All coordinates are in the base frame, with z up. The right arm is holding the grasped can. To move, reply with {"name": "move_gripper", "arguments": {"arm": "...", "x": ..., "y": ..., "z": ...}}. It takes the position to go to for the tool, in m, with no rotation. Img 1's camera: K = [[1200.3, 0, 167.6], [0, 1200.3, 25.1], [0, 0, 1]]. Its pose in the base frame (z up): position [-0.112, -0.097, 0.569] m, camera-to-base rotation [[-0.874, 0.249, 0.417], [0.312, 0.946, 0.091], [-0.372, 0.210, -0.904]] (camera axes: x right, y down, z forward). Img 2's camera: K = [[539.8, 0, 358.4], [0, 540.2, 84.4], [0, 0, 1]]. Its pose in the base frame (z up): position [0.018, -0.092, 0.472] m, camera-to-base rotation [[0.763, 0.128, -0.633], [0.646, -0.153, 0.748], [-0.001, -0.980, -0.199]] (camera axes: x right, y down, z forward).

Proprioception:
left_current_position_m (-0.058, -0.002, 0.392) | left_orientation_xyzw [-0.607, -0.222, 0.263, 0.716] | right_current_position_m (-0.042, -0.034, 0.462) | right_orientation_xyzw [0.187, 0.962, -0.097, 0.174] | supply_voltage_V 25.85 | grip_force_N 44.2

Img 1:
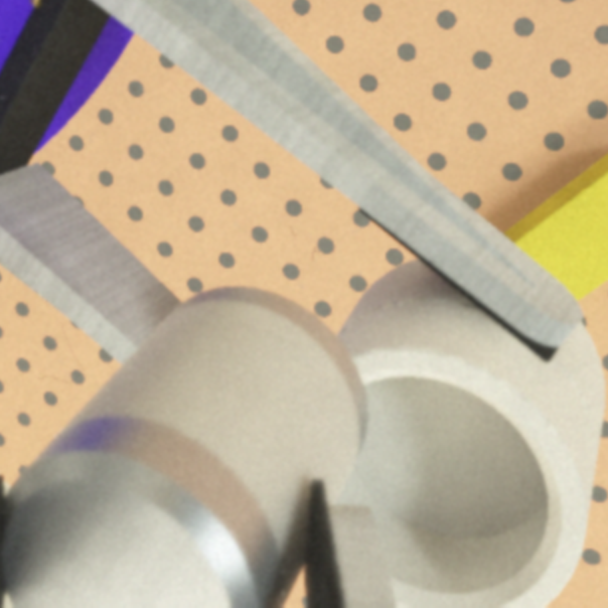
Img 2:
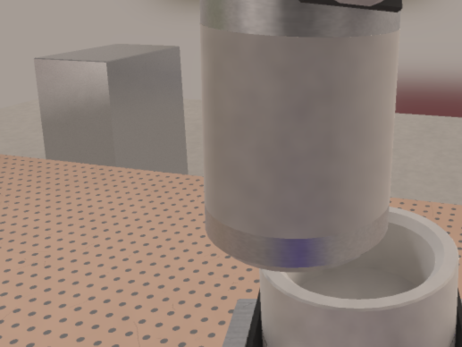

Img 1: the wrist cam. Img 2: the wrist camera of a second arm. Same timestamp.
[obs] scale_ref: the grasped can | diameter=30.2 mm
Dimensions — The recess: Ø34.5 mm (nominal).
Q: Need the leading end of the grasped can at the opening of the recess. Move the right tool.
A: {"name": "move_gripper", "arguments": {"arm": "right", "x": -0.052, "y": -0.006, "z": 0.444}}
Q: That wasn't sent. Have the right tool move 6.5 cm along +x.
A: {"name": "move_gripper", "arguments": {"arm": "right", "x": 0.023, "y": -0.034, "z": 0.462}}
